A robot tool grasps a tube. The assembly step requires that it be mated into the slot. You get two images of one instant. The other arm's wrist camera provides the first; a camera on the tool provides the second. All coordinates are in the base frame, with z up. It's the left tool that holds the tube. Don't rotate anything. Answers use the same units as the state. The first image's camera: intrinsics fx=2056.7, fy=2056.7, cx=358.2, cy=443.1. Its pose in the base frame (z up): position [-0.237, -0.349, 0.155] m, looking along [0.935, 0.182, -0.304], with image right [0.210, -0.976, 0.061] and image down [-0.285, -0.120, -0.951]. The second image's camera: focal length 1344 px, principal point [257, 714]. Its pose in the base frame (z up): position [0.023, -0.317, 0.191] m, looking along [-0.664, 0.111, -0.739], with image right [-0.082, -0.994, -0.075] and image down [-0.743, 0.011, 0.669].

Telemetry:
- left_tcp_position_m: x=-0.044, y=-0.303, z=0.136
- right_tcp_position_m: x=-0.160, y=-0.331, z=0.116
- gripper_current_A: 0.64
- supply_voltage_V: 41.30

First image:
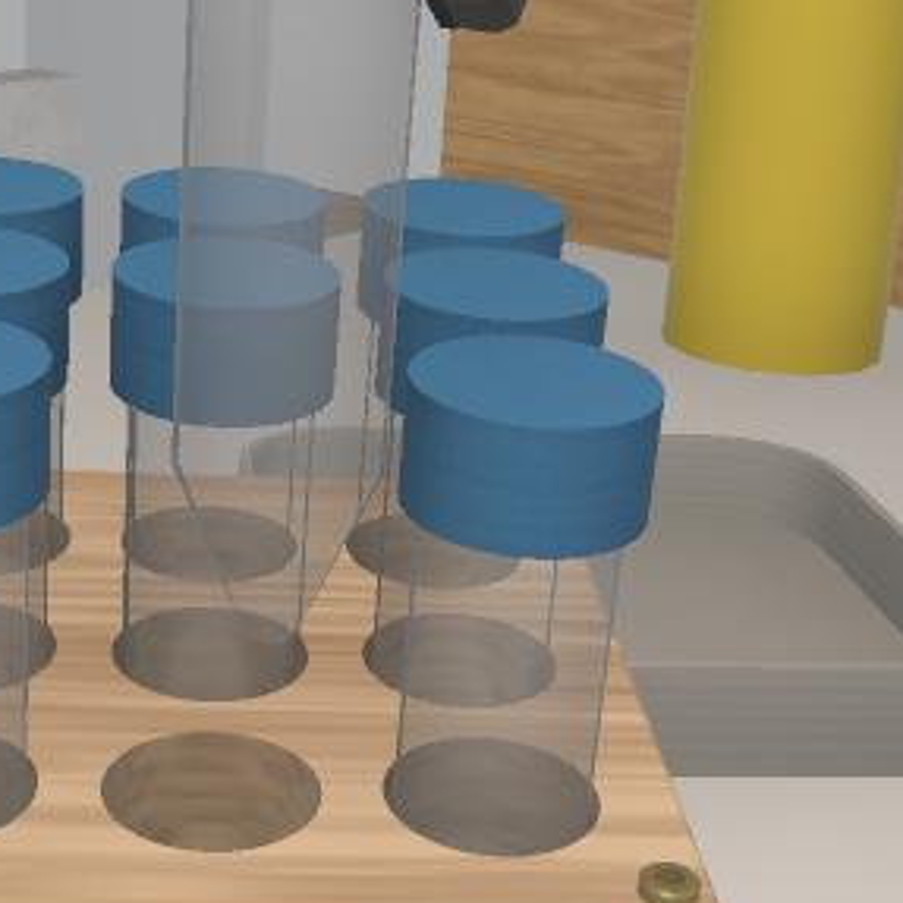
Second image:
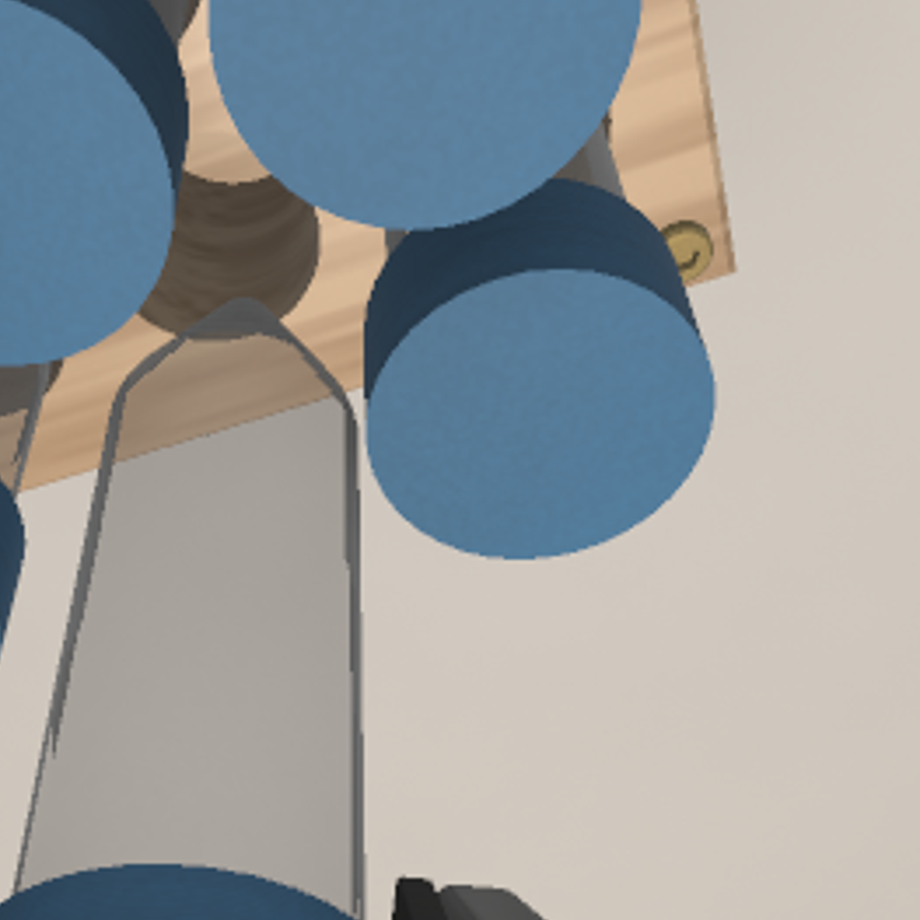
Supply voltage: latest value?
41.30 V
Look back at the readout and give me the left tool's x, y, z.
x=-0.044, y=-0.303, z=0.136
